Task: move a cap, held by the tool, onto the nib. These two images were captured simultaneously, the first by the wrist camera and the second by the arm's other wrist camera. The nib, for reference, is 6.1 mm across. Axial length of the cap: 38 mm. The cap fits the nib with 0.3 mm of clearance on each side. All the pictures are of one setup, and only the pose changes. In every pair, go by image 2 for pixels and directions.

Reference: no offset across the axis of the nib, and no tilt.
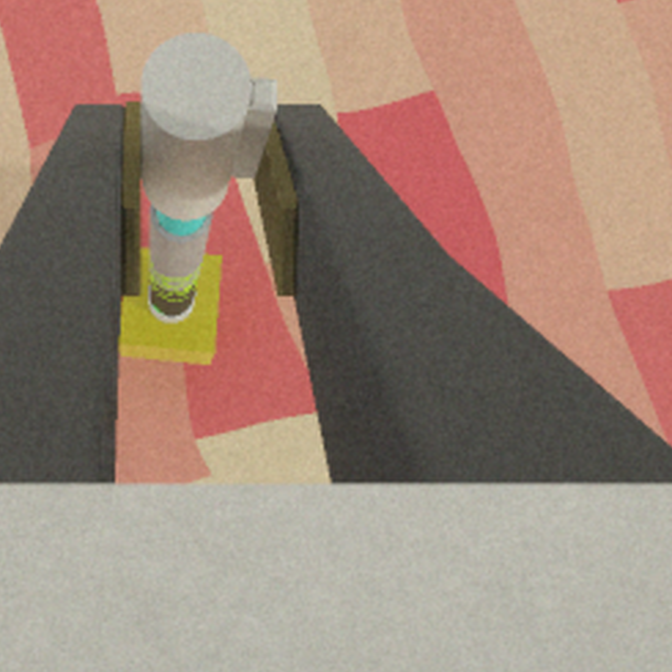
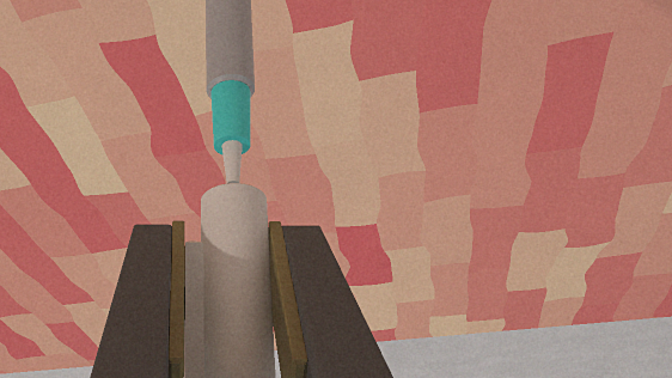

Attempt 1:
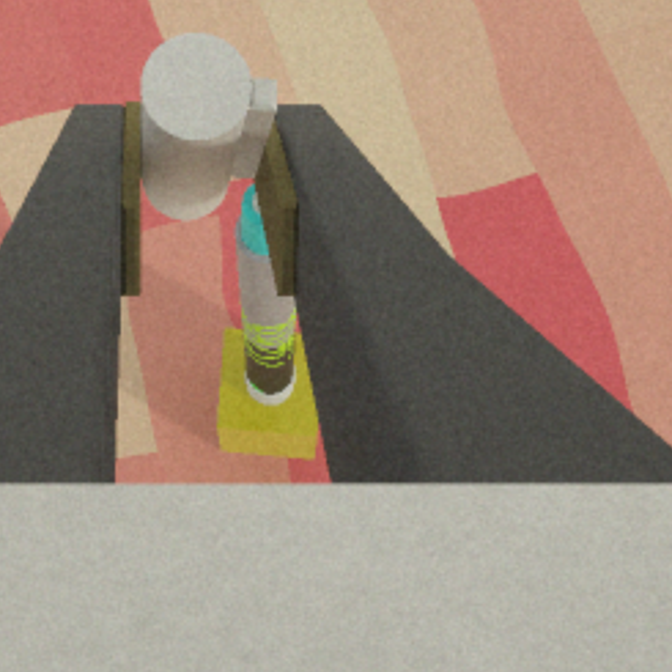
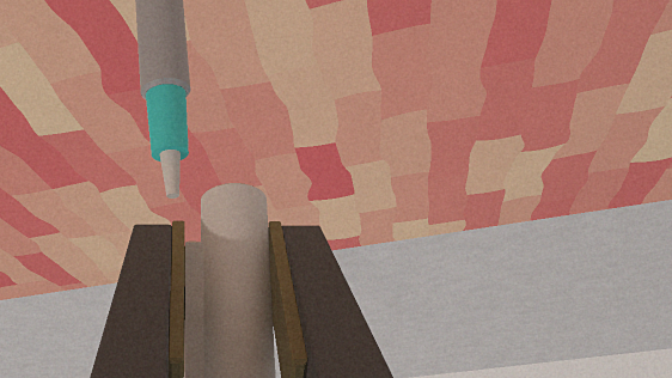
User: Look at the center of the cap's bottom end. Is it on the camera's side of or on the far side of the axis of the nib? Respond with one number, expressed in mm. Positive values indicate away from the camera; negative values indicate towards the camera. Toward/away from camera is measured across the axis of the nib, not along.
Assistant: 1.2
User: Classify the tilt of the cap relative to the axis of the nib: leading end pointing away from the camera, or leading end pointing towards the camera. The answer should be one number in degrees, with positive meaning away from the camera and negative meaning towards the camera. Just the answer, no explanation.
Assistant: 8
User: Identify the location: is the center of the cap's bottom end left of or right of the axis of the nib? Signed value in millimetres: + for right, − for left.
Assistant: 8.6
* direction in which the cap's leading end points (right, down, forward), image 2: [0.01, -0.87, 0.49]
